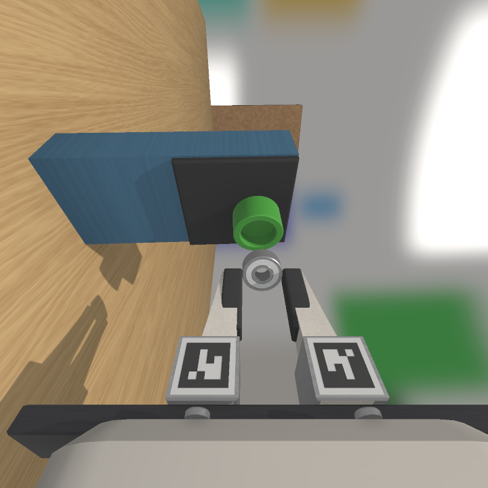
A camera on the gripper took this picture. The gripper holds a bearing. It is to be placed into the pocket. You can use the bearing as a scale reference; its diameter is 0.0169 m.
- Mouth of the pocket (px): (258, 234)
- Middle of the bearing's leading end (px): (261, 266)
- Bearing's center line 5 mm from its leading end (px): (262, 272)
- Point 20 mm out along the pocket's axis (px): (262, 267)
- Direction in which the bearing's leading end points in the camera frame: [-0.01, -0.42, 0.91]
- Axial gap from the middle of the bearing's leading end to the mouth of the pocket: 17 mm
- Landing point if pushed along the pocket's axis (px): (258, 239)
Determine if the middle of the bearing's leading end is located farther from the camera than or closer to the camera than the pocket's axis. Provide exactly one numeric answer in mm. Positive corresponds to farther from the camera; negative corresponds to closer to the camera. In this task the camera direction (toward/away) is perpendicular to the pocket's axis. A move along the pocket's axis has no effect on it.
3
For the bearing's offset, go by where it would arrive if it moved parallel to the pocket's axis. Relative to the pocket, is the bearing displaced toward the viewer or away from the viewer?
Away from the viewer
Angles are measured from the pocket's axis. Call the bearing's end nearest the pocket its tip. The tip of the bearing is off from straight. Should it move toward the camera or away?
toward
